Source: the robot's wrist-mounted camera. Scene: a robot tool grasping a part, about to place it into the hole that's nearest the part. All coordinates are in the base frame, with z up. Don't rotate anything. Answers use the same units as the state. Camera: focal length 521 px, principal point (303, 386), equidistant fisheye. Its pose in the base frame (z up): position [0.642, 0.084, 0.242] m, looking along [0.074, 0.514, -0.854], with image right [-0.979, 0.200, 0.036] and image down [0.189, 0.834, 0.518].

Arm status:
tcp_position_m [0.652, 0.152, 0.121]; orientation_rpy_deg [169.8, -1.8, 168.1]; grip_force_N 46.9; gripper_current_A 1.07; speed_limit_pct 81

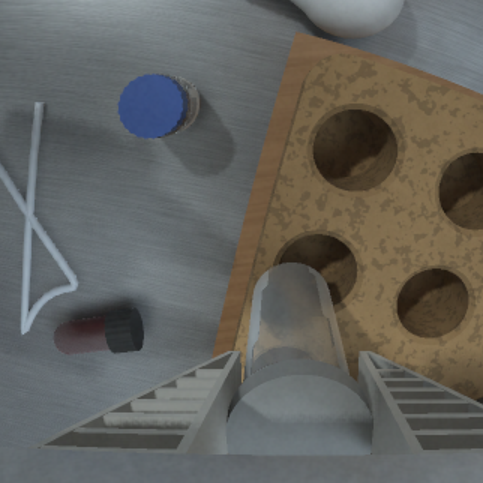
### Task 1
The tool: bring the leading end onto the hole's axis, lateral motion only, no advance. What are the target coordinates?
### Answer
[0.641, 0.146, 0.121]
